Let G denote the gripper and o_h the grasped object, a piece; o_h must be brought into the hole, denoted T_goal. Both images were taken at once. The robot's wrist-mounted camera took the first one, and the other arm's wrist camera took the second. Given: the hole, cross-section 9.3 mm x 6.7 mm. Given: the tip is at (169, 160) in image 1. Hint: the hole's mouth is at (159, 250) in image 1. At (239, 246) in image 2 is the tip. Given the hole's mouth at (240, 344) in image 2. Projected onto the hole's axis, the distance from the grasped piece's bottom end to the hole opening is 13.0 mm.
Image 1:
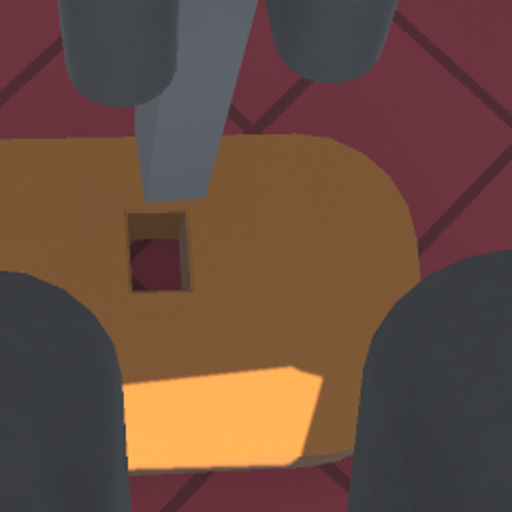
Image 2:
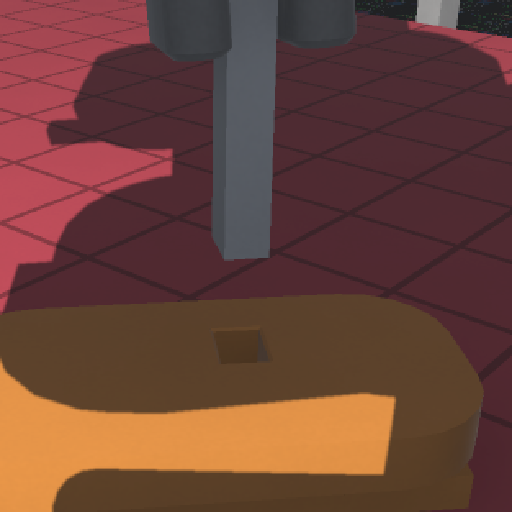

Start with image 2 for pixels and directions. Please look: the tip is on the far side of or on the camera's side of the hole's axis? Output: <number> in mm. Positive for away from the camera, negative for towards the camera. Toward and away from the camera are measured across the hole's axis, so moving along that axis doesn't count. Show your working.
Image 2: tip at (239, 246), hole at (240, 344)
Image 1: tip at (169, 160), hole at (159, 250)
Let g be the gap along the axis, d the offset away from image 2's camera, and s the offset to the right in image 2
s ≈ -0.5 mm
In image 2 it looks 13.3 mm out along the axis: 0.87 g + 0.5 d = 13.3
In image 1 it looks 8.8 mm out along the axis: 0.39 g + 0.92 d + 0.1 s = 8.8
Solving: g = 12.9 mm, d = 4.2 mm
Answer: 4.2
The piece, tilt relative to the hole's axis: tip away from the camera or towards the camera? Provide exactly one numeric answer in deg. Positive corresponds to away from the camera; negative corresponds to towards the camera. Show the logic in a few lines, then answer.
If it were straight, the piece would be seen about 66° from end-on
It's seen about 68° from end-on
Its rear end leans 68 - 66 = 2° away from the camera, so its tip points towards the camera
Answer: -2
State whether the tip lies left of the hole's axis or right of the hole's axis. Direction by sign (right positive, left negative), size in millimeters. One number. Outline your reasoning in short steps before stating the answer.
Tip at (239, 246), hole at (240, 344)
Gap along the axis ≈ 13.0 mm
Pushed straight in, it lands at (237, 330)
Its miss has a component of 3.3 px left
Scale that way ≈ 7.07 px/mm
Offset = 3.3 / 7.07 = 0.5 mm
Answer: -0.5
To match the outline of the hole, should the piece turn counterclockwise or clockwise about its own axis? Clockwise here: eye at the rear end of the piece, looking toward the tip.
clockwise
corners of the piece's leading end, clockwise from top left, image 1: (133, 123), (193, 119), (205, 198), (145, 203)
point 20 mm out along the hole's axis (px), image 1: (177, 165)
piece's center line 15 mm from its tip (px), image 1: (185, 69)
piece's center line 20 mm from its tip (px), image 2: (242, 101)
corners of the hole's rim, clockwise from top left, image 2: (212, 329), (258, 327), (270, 359), (221, 362)
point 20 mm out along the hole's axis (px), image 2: (244, 210)
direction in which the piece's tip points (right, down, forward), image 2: [0.00, 0.89, 0.45]
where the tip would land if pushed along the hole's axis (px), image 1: (158, 216)
